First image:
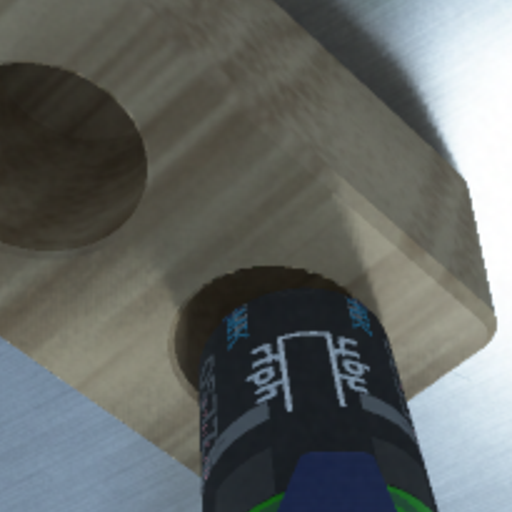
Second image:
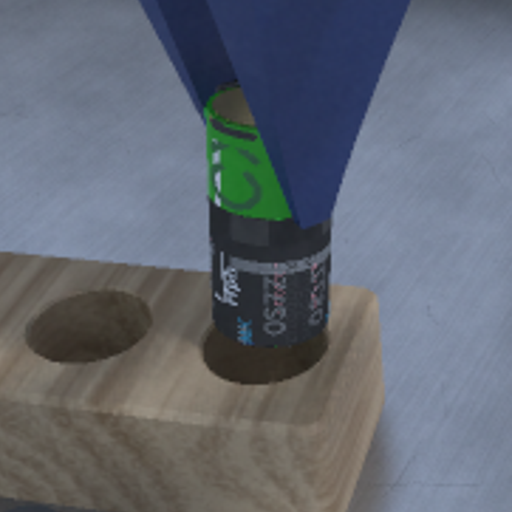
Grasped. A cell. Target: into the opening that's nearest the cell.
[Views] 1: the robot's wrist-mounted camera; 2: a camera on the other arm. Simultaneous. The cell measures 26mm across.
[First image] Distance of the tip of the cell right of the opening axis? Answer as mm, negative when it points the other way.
3.1
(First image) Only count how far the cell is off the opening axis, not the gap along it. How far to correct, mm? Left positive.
3.1 mm
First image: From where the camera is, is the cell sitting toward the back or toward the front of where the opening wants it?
front
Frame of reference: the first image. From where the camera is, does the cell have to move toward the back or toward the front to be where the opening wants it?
back
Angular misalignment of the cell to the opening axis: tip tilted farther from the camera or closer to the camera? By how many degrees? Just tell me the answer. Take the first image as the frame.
Farther, 3 deg
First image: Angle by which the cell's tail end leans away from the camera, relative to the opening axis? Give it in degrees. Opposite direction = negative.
-3
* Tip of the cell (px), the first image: [295, 365]
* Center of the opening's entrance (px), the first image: [274, 351]
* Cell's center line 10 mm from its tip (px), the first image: [304, 422]
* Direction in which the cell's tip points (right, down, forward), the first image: [-0.15, -0.38, 0.91]
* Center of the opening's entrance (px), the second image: [264, 342]
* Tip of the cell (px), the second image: [271, 317]
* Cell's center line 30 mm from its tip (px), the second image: [271, 196]
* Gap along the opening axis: 4.5 mm
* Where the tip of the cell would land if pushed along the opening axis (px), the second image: [273, 333]
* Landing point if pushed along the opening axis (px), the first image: [296, 341]
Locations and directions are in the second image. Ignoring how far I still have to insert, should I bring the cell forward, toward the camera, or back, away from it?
I should bring it forward.
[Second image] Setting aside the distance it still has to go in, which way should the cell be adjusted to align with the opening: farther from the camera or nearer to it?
Nearer
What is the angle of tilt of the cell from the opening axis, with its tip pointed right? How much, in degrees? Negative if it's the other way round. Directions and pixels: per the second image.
-7
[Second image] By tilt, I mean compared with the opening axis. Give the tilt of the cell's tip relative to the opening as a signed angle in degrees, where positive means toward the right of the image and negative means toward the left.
-7°
